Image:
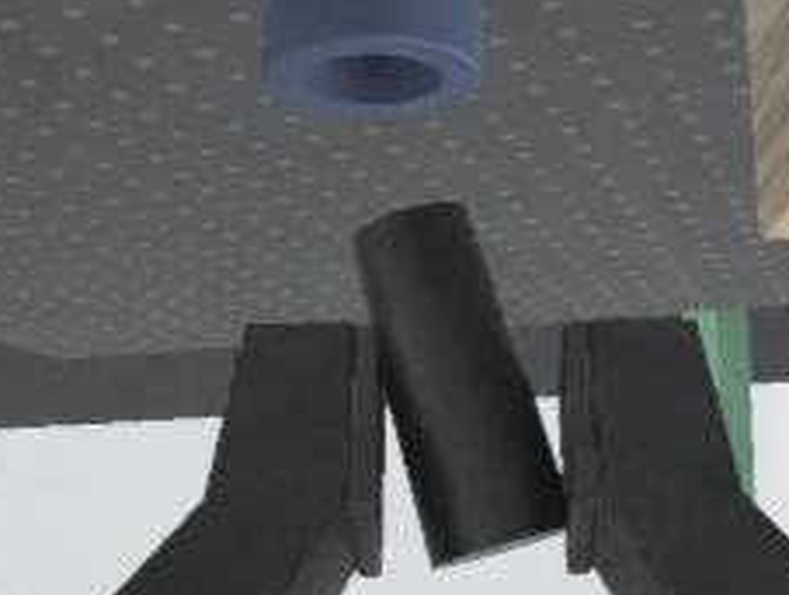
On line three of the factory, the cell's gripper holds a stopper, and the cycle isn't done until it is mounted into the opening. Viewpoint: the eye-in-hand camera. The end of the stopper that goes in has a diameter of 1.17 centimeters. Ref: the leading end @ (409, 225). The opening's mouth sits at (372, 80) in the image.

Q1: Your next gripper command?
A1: Swing the stopper's rear end 16° to the left, pivoting on its leading end. Shift the stopper 3.2 mm to the left and 1.0 mm toward the viewer. Then guide it straight in.
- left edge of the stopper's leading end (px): (351, 240)
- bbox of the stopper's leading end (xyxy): [351, 201, 467, 247]
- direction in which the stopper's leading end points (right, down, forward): [-0.29, -0.94, 0.18]
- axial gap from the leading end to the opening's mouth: 12.5 mm
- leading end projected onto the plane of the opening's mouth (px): (409, 85)
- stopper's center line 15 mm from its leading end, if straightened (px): (409, 402)
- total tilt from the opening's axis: 16°
